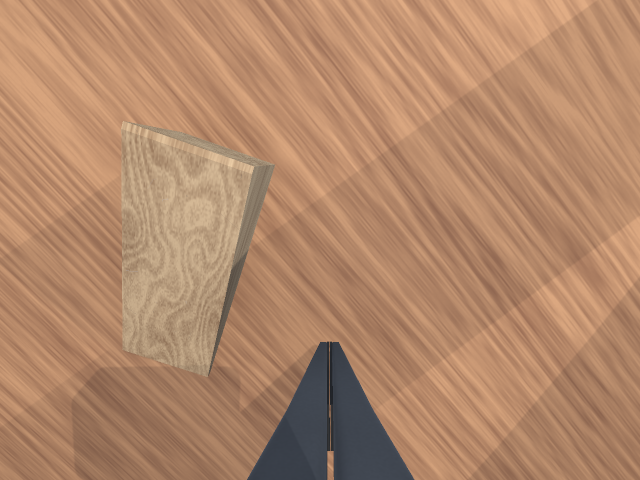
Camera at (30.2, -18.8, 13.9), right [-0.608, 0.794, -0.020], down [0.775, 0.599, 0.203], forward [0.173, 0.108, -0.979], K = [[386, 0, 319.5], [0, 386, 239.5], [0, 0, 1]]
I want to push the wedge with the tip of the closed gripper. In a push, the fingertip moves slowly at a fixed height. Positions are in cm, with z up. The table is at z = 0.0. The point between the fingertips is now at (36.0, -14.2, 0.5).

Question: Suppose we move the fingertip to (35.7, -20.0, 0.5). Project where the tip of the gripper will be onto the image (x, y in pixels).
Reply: (209, 262)

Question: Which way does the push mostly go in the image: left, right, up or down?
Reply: left

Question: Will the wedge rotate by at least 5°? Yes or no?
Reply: Yes

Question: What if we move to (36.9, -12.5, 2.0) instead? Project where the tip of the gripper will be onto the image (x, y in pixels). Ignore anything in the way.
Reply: (355, 426)

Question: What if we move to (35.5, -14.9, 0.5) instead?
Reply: (323, 339)

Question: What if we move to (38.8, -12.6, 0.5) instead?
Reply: (321, 433)

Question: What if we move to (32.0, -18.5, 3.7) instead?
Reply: (295, 220)
